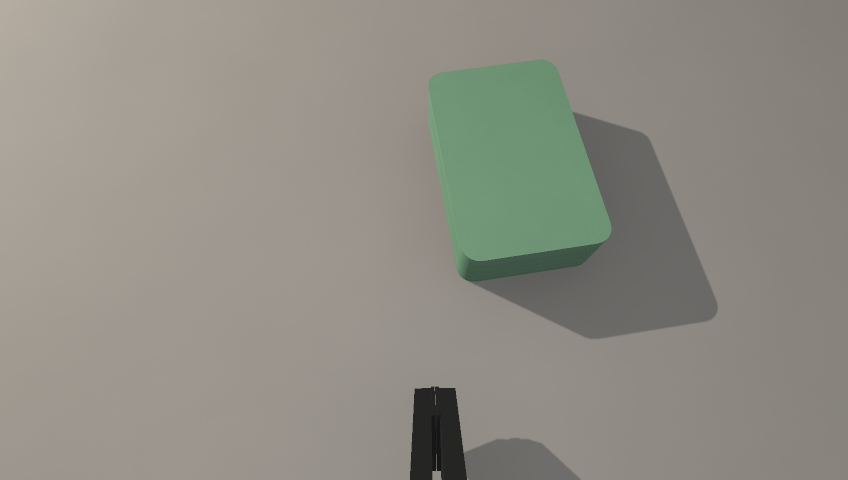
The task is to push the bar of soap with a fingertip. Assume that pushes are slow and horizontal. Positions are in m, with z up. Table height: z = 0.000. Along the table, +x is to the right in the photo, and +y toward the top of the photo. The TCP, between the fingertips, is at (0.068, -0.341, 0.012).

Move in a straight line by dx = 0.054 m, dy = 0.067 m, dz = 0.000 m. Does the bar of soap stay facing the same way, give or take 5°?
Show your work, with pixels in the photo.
The push goes from (435, 412) to (565, 234).
In the photo, it goes mostly up.
The center of mass is at (507, 167).
The push's line passes right of the center of mass.
Pushing up, right of the center of mass, turns it counterclockwise.
Answer: No.

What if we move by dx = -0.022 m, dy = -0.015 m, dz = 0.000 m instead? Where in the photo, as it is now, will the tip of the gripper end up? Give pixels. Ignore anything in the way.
(371, 459)

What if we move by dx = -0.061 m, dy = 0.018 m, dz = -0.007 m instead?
(275, 361)

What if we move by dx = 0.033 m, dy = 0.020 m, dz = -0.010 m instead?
(519, 357)

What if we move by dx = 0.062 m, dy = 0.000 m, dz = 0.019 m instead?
(635, 411)

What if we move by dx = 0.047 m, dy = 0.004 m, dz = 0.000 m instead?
(568, 398)
